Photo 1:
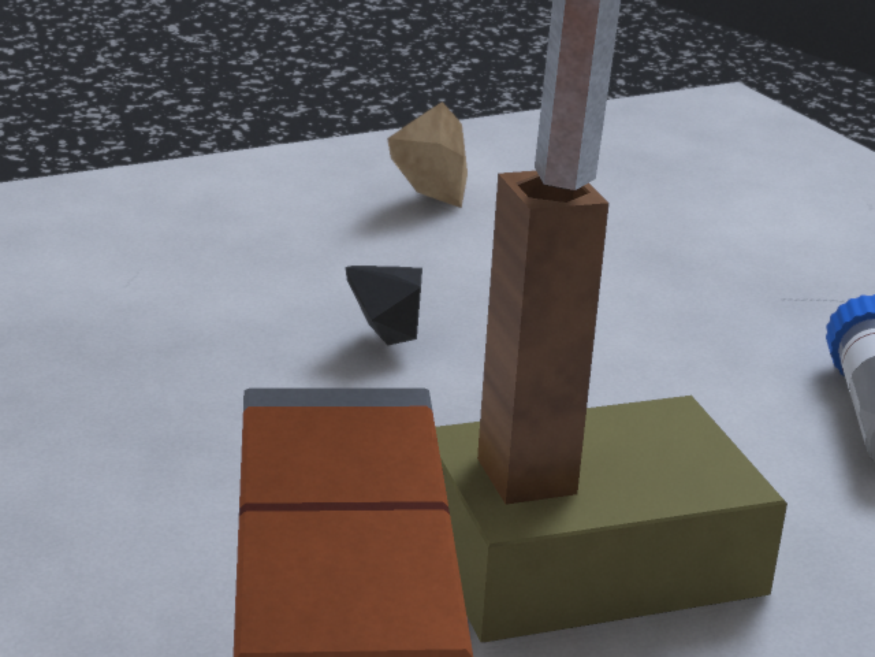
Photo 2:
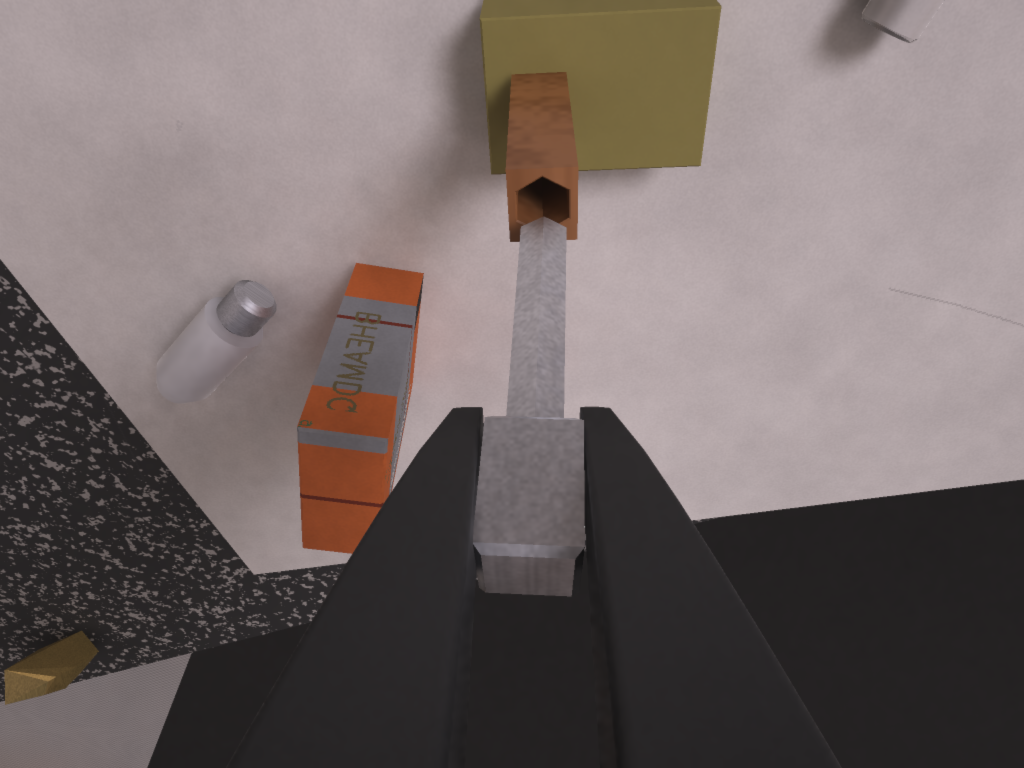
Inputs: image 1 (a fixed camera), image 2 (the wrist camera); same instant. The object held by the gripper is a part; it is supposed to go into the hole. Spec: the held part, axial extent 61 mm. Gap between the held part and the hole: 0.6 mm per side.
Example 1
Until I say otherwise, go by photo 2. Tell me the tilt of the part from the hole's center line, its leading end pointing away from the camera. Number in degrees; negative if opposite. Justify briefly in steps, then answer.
If it were straight, the part would be seen about 29° from end-on
It's seen about 39° from end-on
Its rear end leans 39 - 29 = 10° further from the camera, so its leading end points nearer to the camera
Answer: -10

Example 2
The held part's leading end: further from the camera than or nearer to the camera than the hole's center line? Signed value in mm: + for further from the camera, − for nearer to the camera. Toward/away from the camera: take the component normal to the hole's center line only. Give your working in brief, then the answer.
Photo 2: leading end at (543, 235), hole at (542, 205)
Photo 1: leading end at (564, 175), hole at (552, 187)
Let g be the gap along the axis, d the offset away from photo 2's camera, and s the offset to the right in photo 2
s ≈ 0.0 mm
In photo 2 it looks 4.9 mm out along the axis: 0.45 g + 0.89 d = 4.9
In photo 1 it looks 1.8 mm out along the axis: 0.92 g - 0.35 d + 0.15 s = 1.8
Solving: g = 3.4 mm, d = 3.8 mm
Answer: 3.8

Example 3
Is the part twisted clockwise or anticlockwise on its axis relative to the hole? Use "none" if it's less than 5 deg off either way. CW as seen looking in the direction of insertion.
none
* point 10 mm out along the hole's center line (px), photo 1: (558, 122)
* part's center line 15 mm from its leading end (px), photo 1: (576, 82)
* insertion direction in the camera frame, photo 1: [-0.05, 0.88, 0.47]
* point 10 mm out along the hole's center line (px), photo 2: (543, 234)
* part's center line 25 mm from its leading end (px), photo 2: (538, 344)
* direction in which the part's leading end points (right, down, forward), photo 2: [0.06, -0.78, 0.63]
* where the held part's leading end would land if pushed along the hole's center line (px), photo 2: (543, 226)
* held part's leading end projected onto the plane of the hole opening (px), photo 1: (562, 198)
